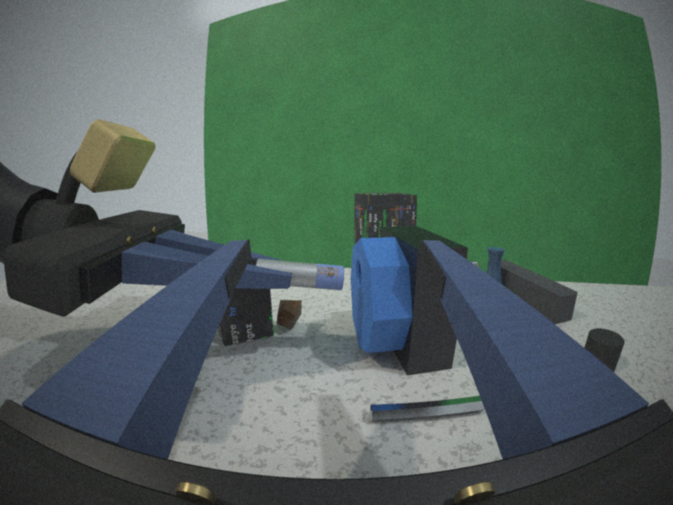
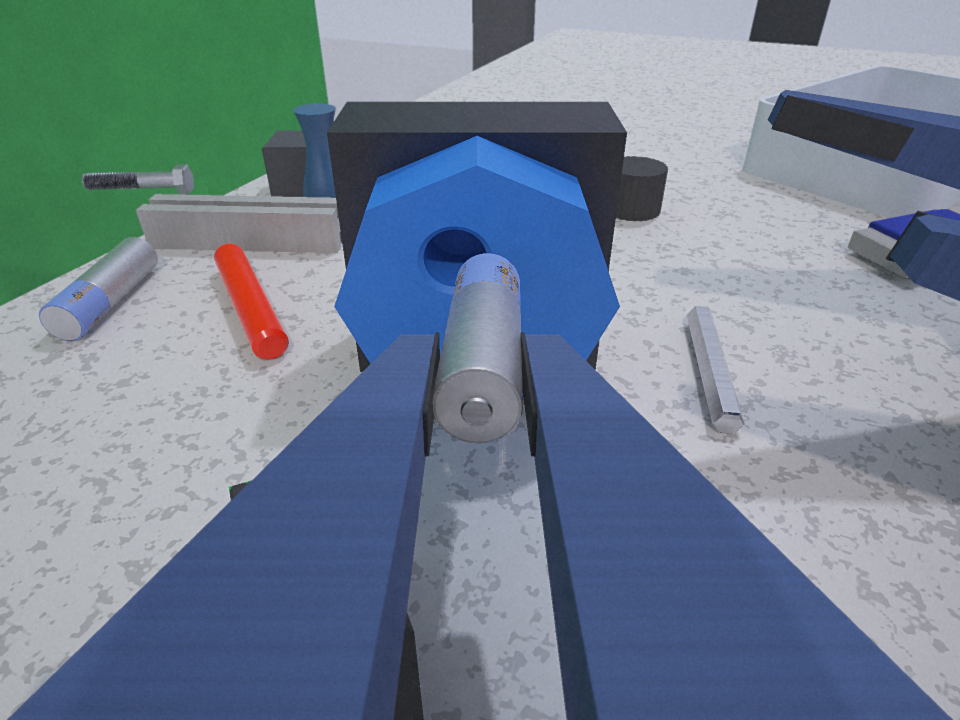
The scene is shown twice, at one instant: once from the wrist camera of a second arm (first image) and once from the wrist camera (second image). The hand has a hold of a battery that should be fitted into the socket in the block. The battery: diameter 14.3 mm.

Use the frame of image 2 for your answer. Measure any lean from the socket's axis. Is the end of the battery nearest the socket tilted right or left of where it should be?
right
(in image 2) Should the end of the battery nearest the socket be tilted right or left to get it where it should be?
left
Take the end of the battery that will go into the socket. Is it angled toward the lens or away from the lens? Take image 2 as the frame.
Away from the lens
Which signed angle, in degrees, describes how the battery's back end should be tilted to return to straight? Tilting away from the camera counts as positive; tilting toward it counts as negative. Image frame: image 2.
+6°
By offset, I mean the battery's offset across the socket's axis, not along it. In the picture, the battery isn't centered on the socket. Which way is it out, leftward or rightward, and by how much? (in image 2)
Rightward, 7.6 mm
